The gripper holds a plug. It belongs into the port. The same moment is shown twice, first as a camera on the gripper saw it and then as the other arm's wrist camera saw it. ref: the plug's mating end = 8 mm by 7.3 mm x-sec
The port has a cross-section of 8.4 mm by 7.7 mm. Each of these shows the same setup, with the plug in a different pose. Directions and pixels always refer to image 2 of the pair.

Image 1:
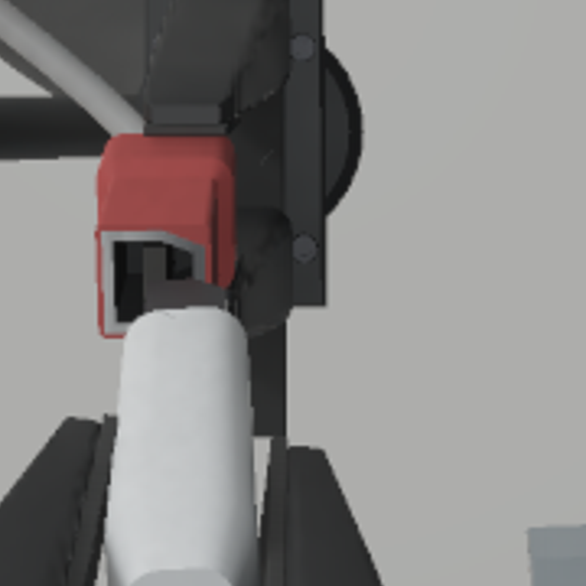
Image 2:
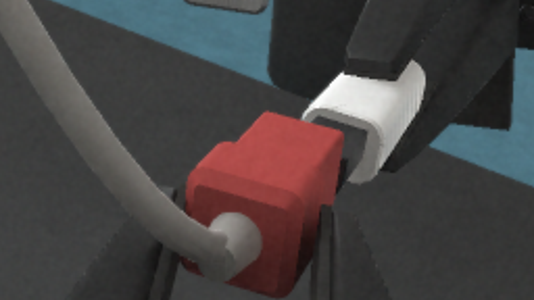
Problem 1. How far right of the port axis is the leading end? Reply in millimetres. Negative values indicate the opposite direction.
1.3
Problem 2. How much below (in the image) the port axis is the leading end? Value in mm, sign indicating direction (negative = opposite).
3.8
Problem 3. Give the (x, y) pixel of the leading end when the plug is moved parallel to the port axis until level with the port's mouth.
(307, 185)

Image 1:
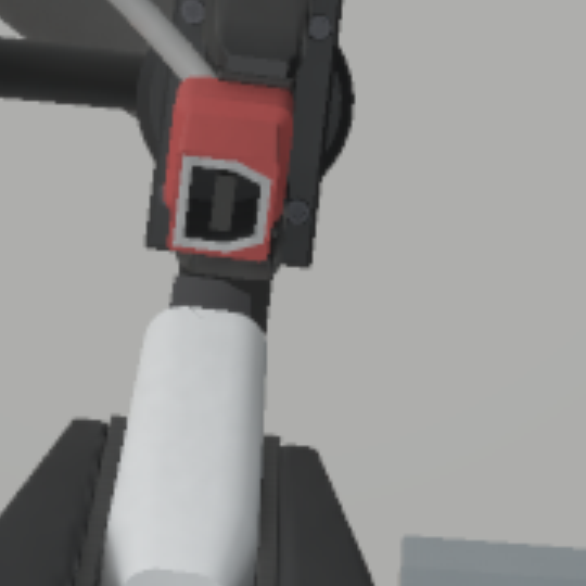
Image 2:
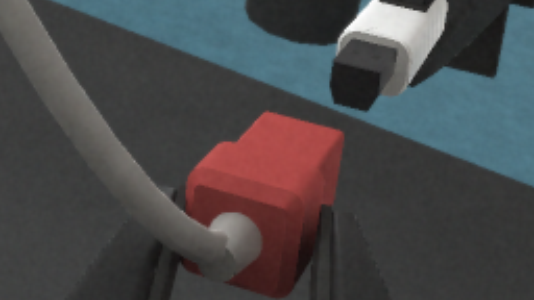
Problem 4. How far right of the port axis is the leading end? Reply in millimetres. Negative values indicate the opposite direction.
0.0
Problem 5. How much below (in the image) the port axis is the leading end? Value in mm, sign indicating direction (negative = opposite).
0.0
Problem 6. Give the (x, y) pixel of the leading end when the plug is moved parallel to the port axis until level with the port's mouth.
(298, 158)

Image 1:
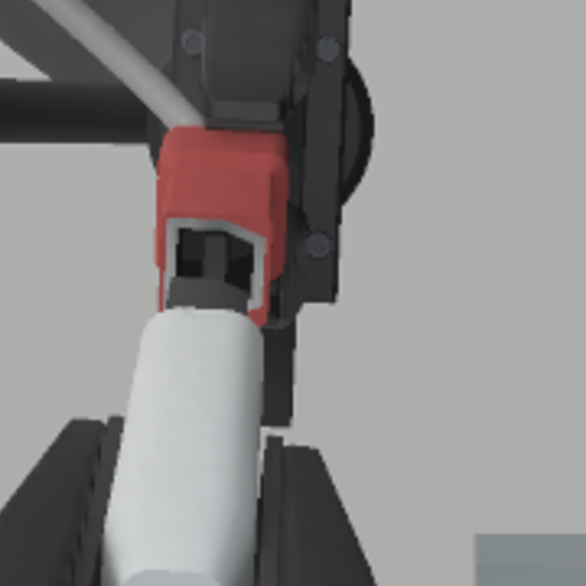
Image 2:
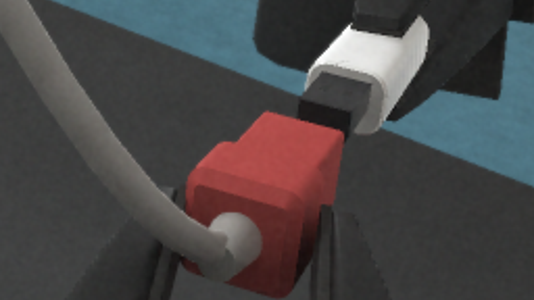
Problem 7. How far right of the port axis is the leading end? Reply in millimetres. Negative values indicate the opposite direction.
0.0
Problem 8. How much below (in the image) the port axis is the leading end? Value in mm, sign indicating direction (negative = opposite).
0.0
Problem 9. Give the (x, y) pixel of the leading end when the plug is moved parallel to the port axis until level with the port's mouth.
(297, 158)
